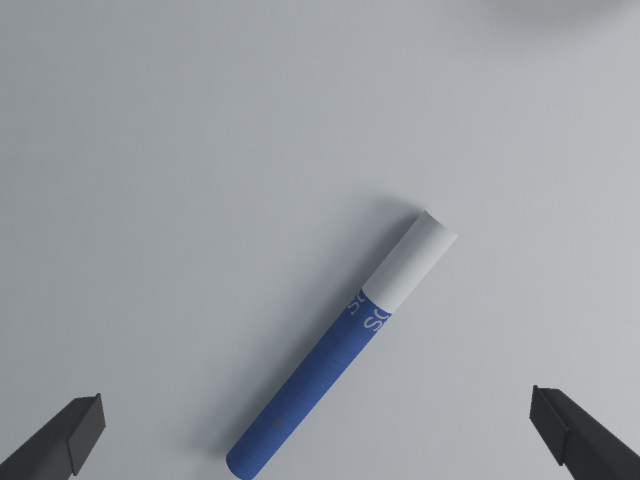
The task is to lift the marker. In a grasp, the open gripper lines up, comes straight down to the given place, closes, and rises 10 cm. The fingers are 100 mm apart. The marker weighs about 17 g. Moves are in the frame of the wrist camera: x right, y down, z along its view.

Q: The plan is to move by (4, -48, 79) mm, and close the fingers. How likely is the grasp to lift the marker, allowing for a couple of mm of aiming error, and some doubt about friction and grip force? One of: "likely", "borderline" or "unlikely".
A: unlikely

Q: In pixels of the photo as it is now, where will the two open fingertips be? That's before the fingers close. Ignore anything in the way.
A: (200, 218) and (459, 214)

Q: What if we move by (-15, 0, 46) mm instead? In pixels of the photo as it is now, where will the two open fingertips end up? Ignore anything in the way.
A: (117, 362) and (426, 356)

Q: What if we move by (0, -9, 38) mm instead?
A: (155, 339) and (480, 333)

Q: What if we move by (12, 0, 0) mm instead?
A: (153, 409) and (580, 401)

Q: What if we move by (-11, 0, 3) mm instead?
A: (61, 406) and (480, 398)

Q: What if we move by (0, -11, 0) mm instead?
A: (103, 360) and (530, 353)

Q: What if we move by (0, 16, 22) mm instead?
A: (136, 439) and (498, 432)

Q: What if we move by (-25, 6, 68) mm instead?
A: (112, 363) and (386, 358)
